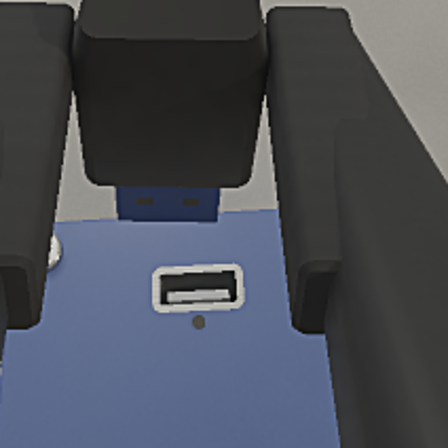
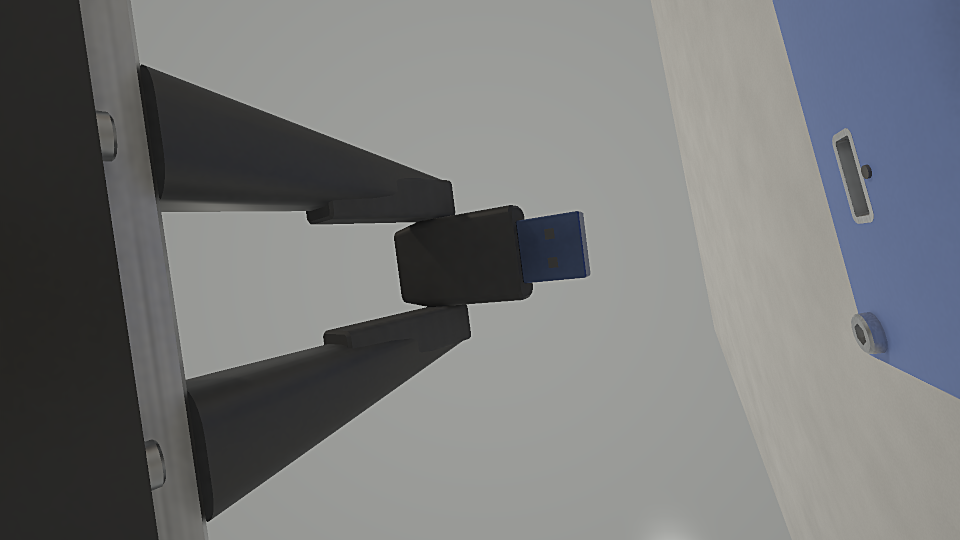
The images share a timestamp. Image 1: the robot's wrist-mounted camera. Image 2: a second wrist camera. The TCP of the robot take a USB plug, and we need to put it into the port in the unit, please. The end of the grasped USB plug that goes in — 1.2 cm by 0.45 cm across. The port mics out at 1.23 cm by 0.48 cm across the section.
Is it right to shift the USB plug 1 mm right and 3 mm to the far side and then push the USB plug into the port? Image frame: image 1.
Not yet. Swing the USB plug's rear end 7° left, pivoting on its tip. Then make that move, and push it straight in.
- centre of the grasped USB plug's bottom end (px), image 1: (167, 204)
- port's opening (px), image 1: (197, 287)
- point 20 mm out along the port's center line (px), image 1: (185, 242)
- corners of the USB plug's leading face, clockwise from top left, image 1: (118, 186), (216, 188), (217, 223), (117, 222)
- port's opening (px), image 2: (852, 177)
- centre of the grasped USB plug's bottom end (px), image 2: (584, 243)
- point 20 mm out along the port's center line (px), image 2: (708, 213)
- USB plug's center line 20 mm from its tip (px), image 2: (485, 256)
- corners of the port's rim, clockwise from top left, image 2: (835, 142), (848, 134), (870, 214), (856, 217)
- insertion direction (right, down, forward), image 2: [0.90, -0.23, -0.37]
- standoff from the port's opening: 41 mm
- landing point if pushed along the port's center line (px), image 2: (861, 174)
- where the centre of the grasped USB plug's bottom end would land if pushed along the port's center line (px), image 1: (197, 307)
